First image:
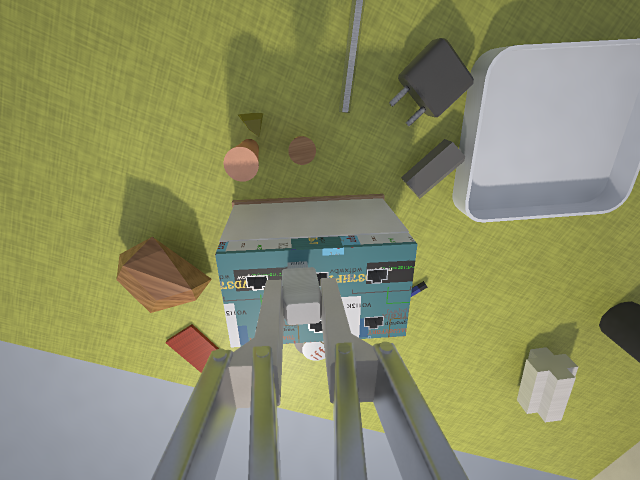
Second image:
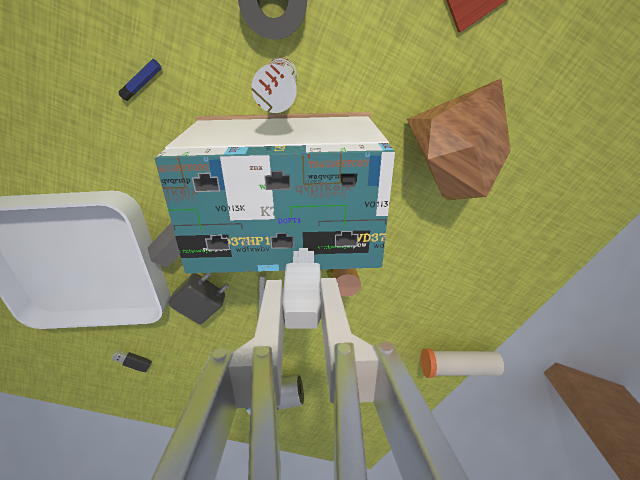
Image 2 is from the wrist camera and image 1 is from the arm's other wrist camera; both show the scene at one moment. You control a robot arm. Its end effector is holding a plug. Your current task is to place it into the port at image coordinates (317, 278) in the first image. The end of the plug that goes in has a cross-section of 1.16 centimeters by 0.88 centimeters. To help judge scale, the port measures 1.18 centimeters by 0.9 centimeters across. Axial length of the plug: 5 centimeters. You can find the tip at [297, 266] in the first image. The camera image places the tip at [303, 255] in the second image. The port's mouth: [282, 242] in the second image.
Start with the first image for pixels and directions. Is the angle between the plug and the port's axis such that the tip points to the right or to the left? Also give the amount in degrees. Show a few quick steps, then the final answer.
Tip at [297, 266]
30 mm back along its center line: [300, 292]
If it were straight, that would be at [299, 295]
The difference has a component of 2.1 px to the right
At about 1.95 px/mm, that's 2.1 / 1.95 = 1.1 mm
Its rear end leans asin(1.1 / 30) = 2° that way, so its tip points to the left
So: Left, 2°

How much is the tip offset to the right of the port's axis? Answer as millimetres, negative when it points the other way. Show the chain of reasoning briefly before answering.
Tip at [297, 266], port at [317, 278]
Gap along the axis ≈ 0.5 mm
Pushed straight in, it lands at [297, 266]
Its miss has a component of 19.0 px to the left
Scale that way ≈ 1.67 px/mm
Offset = 19.0 / 1.67 = 11.4 mm
So: -11.4

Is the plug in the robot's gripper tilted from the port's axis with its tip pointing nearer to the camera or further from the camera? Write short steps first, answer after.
If it were straight, the plug would be seen about 30° from end-on
It's seen about 26° from end-on
Its rear end leans 30 - 26 = 4° nearer to the camera, so its tip points further from the camera
So: Further

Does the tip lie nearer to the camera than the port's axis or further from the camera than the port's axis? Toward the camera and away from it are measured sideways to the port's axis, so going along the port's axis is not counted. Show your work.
The first image: tip at [297, 266], port at [317, 278]
The second image: tip at [303, 255], port at [282, 242]
Let g be the gap along the axis, d the offset away from the first image's camera, and s the offset to the right in the first image
s ≈ -11.4 mm
In the first image it looks -8.5 mm out along the axis: 0.53 g + 0.85 d + 0.04 s = -8.5
In the second image it looks 6.4 mm out along the axis: 0.52 g - 0.83 d + 0.18 s = 6.4
Solving: g = 0.6 mm, d = -9.8 mm
So: Nearer

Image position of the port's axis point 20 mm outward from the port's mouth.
[320, 297]

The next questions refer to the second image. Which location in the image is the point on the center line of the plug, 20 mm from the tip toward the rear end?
[302, 278]

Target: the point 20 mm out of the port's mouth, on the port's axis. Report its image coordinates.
[280, 262]

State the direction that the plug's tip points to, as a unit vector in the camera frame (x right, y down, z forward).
[0.01, -0.58, 0.81]

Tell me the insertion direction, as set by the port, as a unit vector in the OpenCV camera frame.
[-0.02, -0.53, 0.85]

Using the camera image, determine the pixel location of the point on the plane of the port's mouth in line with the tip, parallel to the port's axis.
[303, 254]

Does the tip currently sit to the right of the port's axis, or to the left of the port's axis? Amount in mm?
Right, 12.7 mm

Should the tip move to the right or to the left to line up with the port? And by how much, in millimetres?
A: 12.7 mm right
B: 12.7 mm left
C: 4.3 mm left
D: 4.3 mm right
B
